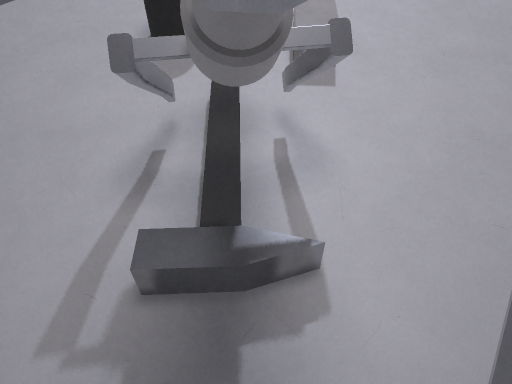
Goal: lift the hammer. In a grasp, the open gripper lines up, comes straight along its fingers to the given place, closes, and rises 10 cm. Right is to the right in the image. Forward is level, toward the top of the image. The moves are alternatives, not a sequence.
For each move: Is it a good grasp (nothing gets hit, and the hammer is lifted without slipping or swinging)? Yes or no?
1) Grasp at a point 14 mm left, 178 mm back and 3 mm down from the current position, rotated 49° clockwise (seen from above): No
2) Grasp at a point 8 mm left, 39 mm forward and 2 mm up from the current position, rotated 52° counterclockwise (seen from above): No
